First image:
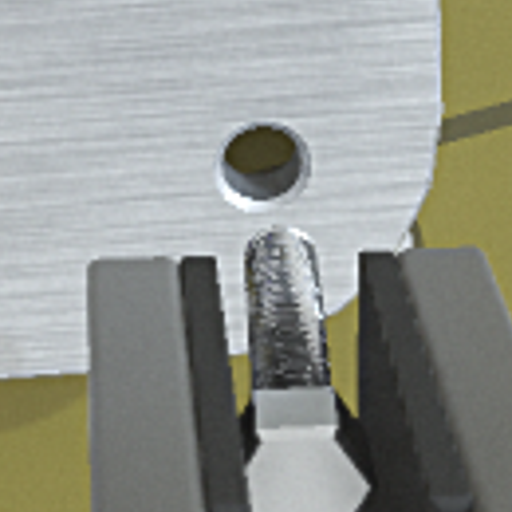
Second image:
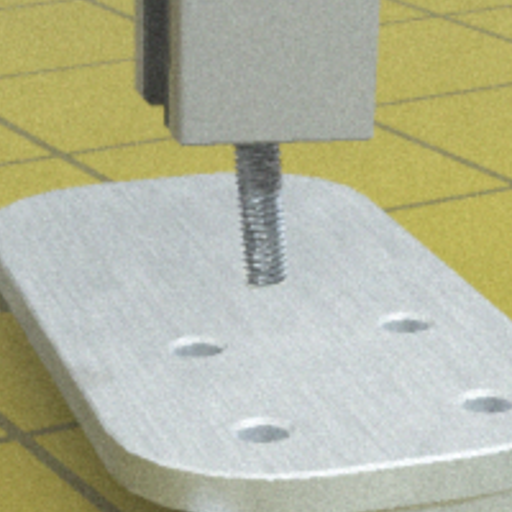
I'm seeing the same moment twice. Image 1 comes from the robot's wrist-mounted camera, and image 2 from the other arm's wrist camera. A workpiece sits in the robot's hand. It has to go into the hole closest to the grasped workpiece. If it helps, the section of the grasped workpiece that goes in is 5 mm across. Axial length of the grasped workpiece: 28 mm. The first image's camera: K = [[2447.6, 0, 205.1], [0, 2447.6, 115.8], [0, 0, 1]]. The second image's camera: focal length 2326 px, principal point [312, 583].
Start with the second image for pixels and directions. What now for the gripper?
Tilt the workpiece's tail end 3° right, pivoting on its leading end. Move the workpiece 0.7 mm left. Then slide it straight in.

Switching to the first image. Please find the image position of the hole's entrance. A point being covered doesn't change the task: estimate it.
[262, 167]

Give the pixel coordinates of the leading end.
[280, 257]

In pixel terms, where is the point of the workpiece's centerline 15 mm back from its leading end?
[290, 372]

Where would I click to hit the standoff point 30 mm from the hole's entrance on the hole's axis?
[298, 361]

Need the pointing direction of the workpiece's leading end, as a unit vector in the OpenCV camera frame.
[-0.01, -0.42, 0.91]

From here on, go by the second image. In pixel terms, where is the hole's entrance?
[262, 429]

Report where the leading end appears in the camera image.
[265, 282]

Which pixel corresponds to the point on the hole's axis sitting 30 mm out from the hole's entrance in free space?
[256, 161]

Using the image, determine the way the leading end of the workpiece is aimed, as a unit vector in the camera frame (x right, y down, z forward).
[0.06, 0.91, 0.41]

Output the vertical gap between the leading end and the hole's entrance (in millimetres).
16.7

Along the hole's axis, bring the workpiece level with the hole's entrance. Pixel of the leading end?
[268, 429]

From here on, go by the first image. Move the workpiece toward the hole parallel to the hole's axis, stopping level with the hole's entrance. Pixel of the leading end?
[261, 158]
